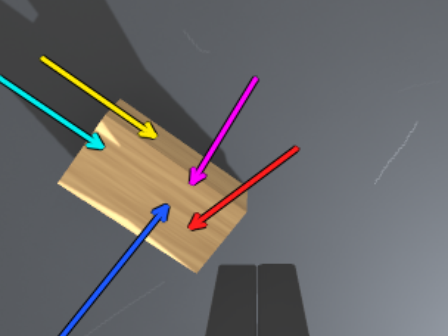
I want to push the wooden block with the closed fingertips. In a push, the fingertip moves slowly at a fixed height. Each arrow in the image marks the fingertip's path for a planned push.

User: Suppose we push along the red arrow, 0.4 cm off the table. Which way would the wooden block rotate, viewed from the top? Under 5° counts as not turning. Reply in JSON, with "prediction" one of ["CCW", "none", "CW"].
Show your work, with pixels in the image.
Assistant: The push goes from (296, 148) to (191, 227).
In the image, it goes mostly left.
The center of mass is at (158, 185). Projected to the push's height, it's at (160, 180).
The push's line passes below the center of mass.
Pushing left, below the center of mass, turns it clockwise.
Answer: {"prediction": "CW"}
